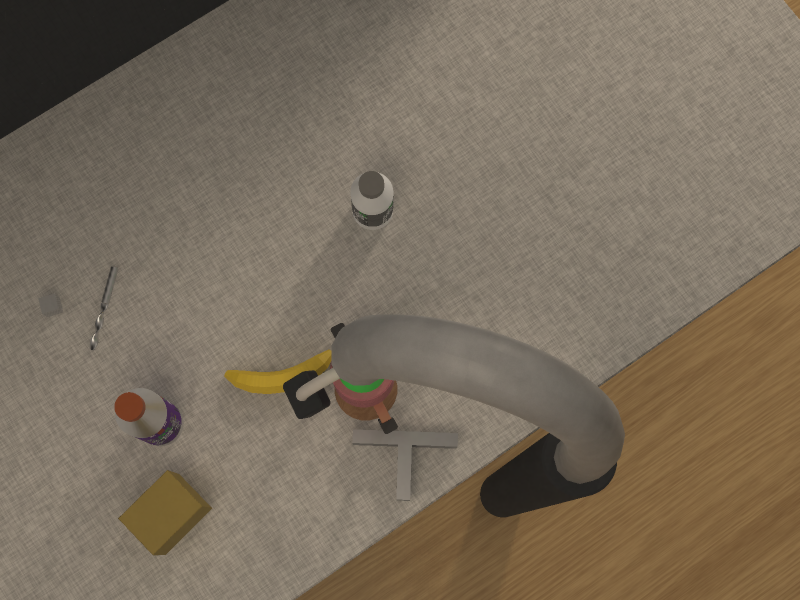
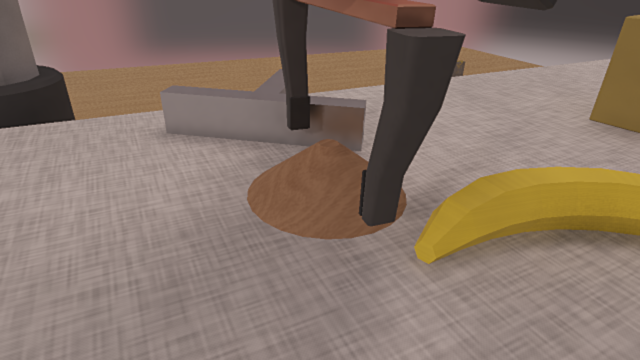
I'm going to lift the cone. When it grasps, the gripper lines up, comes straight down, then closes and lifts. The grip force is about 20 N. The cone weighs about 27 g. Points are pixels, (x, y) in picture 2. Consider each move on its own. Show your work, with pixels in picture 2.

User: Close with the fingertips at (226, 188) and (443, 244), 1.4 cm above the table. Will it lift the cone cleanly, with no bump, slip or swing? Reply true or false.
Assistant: Way in: clear.
Between the pads: nothing. They close 1.1 cm short of it.
Answer: false

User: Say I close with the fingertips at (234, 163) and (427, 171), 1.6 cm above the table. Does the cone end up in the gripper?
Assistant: Way in: clear.
The fingers overlap it by 0.9 cm from their tips.
They meet a corner or a slope.
That's too steep for friction to hold.
Answer: No.
